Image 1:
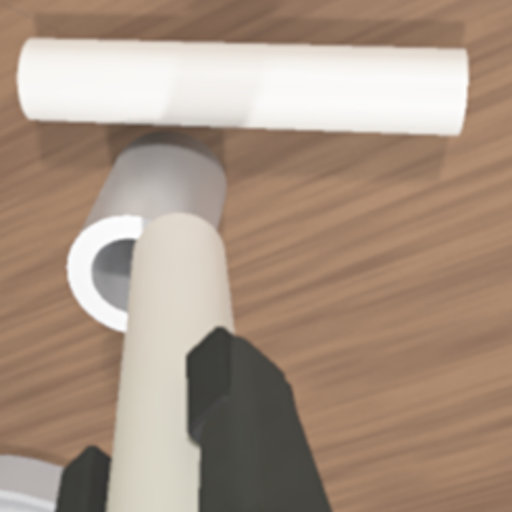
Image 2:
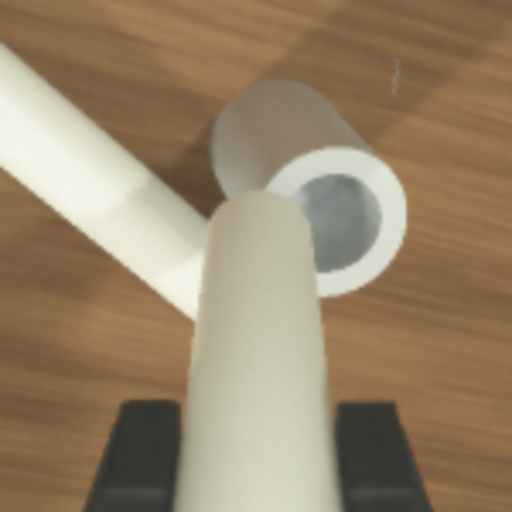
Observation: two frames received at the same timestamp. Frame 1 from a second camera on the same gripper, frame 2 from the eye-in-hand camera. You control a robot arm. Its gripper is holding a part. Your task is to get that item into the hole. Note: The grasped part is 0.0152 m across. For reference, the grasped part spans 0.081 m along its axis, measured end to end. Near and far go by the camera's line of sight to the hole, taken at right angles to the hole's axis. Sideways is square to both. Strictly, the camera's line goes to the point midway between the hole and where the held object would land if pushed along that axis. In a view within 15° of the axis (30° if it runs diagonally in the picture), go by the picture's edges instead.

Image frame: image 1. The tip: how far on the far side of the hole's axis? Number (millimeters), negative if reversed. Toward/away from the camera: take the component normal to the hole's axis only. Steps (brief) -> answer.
Image 1: tip at (179, 256), hole at (134, 277)
Image 2: tip at (258, 240), hole at (330, 224)
Let g be the gap along the axis, d the offset away from image 1's camera, and s the offset to the right in image 1
s ≈ 6.1 mm
In image 1 it looks -5.9 mm out along the axis: 0.55 g + 0.83 d - 0.03 s = -5.9
In image 2 it looks -9.7 mm across the axis (right is positive): 0.99 d + 0.14 s = -9.7
Solving: g = 5.7 mm, d = -10.7 mm
Final answer: -10.7
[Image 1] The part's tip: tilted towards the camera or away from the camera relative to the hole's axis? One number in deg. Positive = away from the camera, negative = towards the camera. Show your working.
Tip at (179, 256)
50 mm back along its center line: (180, 417)
If it were straight, that would be at (114, 459)
The difference has a component of 55.0 px towards the camera
At about 6.23 px/mm, that's 55.0 / 6.23 = 8.8 mm
Its back end leans asin(8.8 / 50) = 10° that way, so its tip points away from the camera
Final answer: +10
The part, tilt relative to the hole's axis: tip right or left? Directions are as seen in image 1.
Left
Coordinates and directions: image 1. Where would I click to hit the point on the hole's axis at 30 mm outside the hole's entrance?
(95, 380)
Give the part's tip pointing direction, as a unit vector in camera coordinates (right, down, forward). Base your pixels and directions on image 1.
[-0.01, -0.40, 0.92]
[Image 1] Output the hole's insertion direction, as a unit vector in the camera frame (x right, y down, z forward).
[0.15, -0.52, 0.84]
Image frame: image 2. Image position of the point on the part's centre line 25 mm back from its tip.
(258, 316)
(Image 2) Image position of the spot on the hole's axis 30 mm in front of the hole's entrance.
(393, 313)
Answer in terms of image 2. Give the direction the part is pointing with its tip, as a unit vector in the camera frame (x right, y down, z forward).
[-0.01, -0.40, 0.92]
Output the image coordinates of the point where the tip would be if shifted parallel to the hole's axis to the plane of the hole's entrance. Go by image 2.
(250, 225)
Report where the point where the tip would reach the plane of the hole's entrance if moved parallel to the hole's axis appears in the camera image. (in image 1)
(184, 239)
